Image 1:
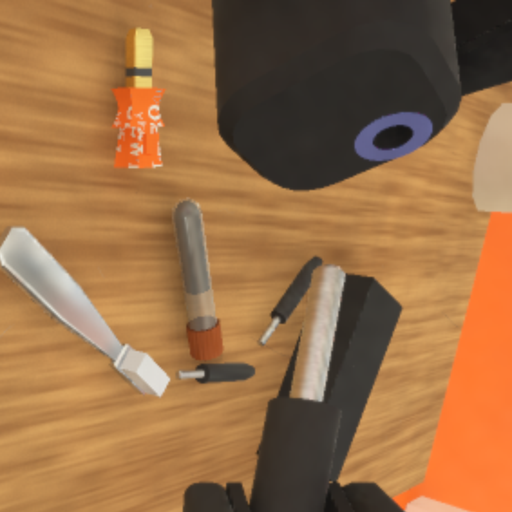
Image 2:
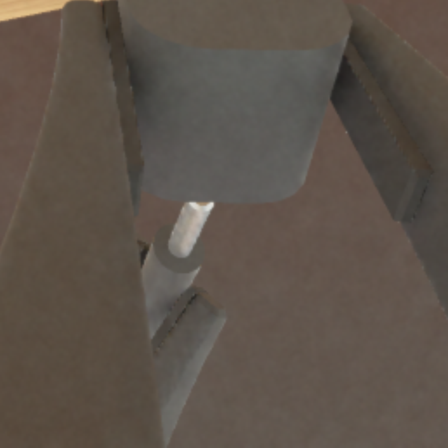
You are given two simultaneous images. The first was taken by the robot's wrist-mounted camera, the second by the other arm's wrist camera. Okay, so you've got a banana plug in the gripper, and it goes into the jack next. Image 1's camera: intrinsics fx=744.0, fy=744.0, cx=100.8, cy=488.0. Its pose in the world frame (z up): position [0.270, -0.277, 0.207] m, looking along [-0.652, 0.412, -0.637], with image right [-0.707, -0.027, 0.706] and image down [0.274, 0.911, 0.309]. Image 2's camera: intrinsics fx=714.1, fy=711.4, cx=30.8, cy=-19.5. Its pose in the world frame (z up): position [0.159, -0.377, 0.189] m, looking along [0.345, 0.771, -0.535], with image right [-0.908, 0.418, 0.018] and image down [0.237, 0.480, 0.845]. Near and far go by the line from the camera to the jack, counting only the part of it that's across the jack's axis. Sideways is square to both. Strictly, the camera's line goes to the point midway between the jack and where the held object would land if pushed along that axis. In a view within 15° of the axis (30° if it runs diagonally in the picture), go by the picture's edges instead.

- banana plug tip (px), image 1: (329, 269)
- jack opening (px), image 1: (392, 137)
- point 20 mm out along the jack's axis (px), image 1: (407, 283)
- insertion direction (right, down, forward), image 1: [-0.01, -0.98, 0.20]
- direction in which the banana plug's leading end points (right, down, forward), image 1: [0.20, -0.98, 0.07]
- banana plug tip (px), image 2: (201, 197)
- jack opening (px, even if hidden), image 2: (252, 162)
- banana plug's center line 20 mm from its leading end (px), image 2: (176, 252)
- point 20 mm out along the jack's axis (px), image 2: (228, 258)
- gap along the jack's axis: 16.3 mm
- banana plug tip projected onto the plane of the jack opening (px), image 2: (217, 119)
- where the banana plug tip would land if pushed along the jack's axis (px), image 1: (321, 153)
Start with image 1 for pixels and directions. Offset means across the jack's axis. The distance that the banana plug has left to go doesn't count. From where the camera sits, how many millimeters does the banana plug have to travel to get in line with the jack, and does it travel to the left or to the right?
8.7 mm, to the right
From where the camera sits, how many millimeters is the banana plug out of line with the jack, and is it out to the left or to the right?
8.7 mm, to the left
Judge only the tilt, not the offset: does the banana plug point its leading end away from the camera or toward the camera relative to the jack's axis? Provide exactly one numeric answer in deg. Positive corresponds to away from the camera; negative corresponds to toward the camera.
-2
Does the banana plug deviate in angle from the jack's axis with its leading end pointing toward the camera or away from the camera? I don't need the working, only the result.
toward
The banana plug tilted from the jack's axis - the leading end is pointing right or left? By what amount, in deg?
14 degrees right
